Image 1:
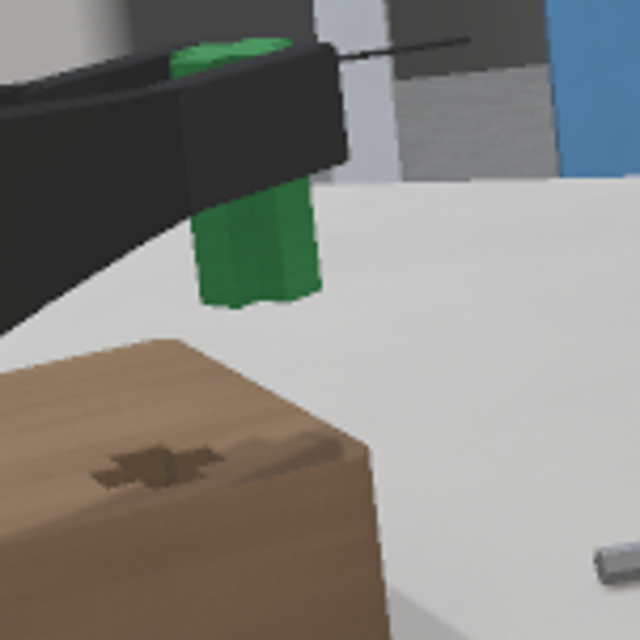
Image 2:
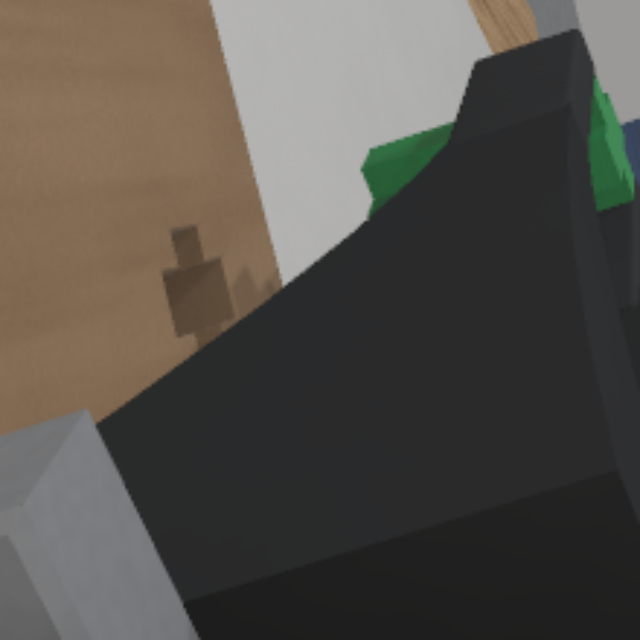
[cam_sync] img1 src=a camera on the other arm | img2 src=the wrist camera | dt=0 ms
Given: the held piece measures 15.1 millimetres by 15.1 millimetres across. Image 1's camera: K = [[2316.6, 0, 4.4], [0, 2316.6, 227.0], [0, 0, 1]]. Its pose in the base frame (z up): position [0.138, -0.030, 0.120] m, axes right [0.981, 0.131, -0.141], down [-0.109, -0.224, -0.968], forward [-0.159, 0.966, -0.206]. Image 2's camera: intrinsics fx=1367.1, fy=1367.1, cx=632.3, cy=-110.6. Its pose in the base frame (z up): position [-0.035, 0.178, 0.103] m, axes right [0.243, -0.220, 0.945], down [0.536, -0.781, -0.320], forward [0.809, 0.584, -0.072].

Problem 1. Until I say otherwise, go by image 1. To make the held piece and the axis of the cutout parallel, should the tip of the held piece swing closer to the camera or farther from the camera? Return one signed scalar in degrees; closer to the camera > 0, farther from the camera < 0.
0
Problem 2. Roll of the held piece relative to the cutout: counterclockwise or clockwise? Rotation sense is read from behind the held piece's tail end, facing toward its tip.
Counterclockwise
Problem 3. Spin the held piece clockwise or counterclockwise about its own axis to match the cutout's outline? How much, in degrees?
Clockwise, 23 degrees
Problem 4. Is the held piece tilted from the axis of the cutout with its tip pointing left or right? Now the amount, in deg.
0 degrees
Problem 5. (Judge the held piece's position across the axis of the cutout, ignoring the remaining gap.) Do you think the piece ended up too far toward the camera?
No
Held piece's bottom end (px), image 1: [261, 291]
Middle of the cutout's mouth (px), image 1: [158, 465]
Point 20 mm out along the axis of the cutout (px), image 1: [137, 311]
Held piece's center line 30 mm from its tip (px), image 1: [232, 57]
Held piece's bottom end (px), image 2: [387, 210]
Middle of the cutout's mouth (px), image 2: [202, 295]
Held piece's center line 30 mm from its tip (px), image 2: [606, 139]
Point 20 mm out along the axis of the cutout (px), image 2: [361, 244]
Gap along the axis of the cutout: 0.0183 m
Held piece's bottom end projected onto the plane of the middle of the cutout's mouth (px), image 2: [255, 253]
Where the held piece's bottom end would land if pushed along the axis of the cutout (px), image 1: [277, 429]
